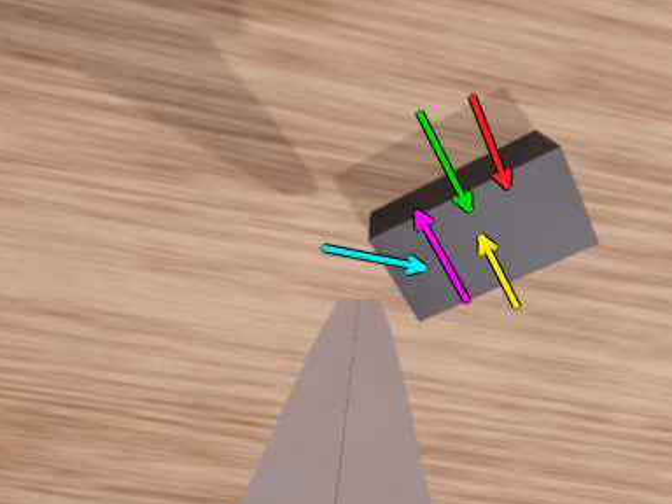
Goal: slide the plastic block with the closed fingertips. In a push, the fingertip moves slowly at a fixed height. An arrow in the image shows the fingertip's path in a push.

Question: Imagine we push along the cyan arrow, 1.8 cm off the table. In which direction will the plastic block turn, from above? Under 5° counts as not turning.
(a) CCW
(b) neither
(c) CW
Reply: a
